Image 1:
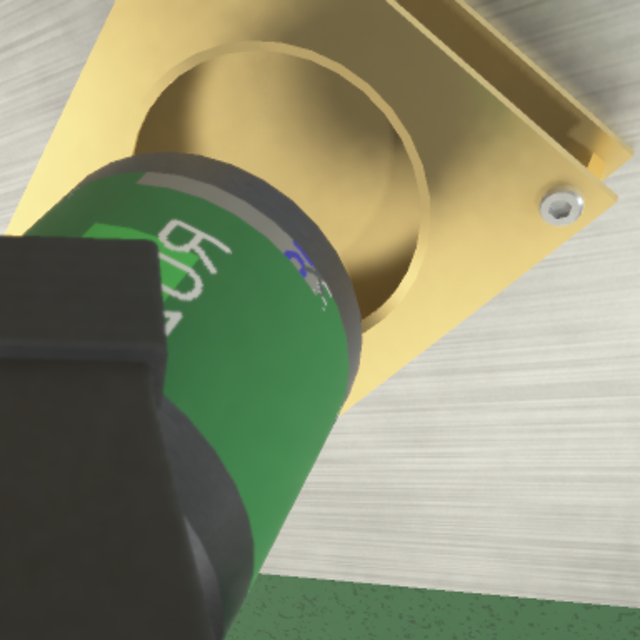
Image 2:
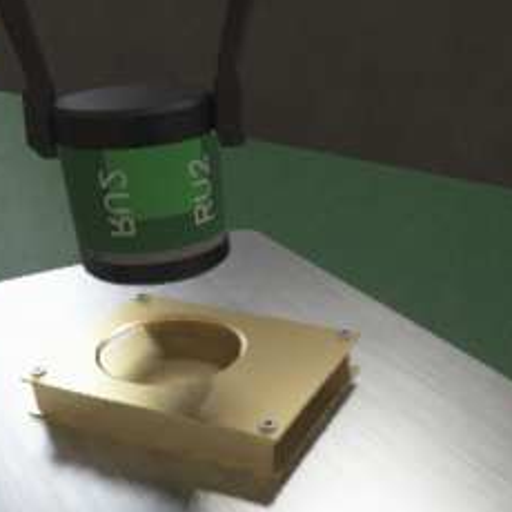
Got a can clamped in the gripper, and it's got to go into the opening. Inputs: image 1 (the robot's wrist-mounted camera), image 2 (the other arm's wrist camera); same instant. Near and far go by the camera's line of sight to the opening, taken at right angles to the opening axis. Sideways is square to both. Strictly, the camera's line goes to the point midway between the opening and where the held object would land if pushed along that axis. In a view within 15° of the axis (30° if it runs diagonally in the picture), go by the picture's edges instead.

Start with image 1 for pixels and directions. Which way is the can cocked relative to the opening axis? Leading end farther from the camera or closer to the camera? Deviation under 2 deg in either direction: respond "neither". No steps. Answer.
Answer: farther
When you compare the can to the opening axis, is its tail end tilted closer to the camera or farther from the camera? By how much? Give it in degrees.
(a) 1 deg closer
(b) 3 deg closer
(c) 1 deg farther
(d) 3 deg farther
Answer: b
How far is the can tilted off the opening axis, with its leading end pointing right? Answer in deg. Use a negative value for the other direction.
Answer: -1
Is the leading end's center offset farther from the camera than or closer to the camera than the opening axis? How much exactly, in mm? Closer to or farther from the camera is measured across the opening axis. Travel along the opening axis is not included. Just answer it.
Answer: 2.6 mm closer
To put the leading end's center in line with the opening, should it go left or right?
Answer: left
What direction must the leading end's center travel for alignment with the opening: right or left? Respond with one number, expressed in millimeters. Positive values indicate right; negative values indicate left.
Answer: -2.0
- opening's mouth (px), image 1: [262, 213]
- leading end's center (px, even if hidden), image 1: [193, 315]
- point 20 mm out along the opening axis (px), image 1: [220, 265]
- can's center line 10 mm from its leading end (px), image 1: [169, 347]
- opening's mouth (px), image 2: [171, 347]
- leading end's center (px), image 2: [158, 260]
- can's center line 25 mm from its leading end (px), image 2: [148, 198]
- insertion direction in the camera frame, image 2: [0.02, 0.82, 0.58]
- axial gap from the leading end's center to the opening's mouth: 37.9 mm
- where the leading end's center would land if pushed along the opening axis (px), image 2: [168, 344]
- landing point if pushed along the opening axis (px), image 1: [277, 211]
